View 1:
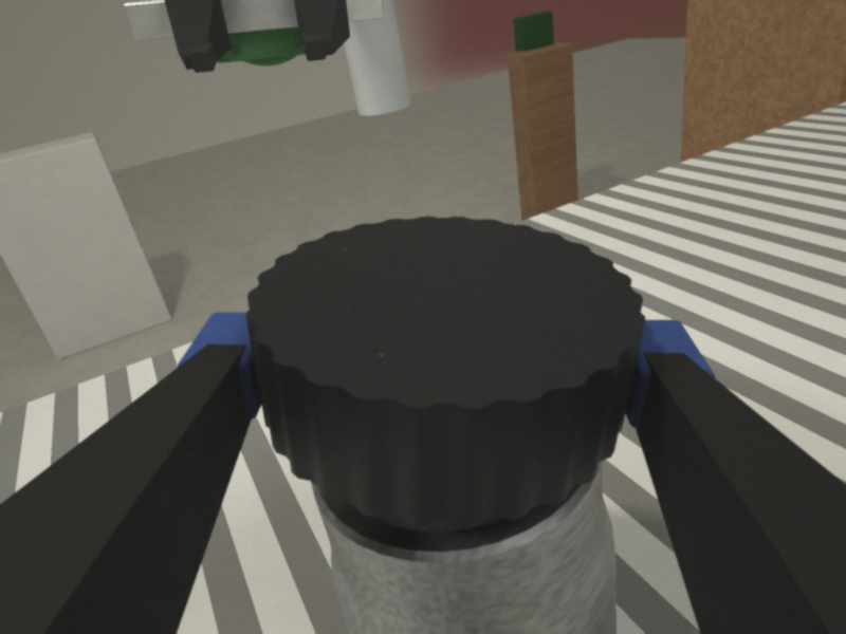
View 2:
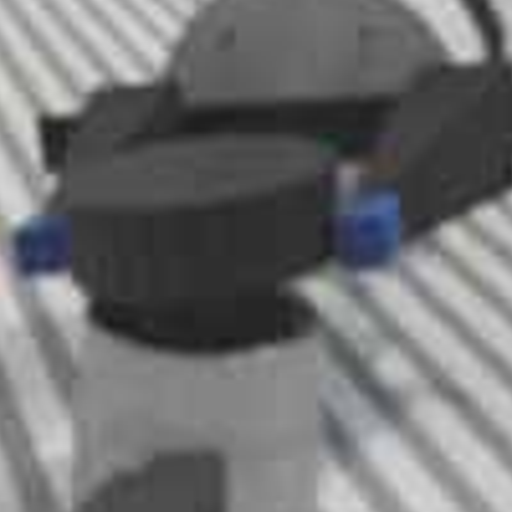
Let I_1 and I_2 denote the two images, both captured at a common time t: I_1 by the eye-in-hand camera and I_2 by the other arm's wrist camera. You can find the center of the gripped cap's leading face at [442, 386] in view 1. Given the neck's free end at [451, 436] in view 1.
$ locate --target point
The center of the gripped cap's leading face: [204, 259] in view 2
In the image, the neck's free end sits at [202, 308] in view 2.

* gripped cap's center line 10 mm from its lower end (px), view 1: [442, 332]
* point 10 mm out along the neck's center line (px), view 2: [204, 260]
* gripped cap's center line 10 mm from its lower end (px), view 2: [199, 209]
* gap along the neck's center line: 10.2 mm
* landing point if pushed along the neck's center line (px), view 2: [202, 308]
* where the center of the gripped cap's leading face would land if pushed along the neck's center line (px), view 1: [451, 437]
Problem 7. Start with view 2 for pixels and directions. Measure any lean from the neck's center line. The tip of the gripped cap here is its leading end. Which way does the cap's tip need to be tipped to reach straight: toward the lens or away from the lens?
Away from the lens, by 3°.
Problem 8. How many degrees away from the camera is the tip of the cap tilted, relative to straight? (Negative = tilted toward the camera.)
-3°
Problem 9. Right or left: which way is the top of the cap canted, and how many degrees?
Left, 9 degrees
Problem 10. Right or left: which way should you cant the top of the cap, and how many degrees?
Right, 9 degrees
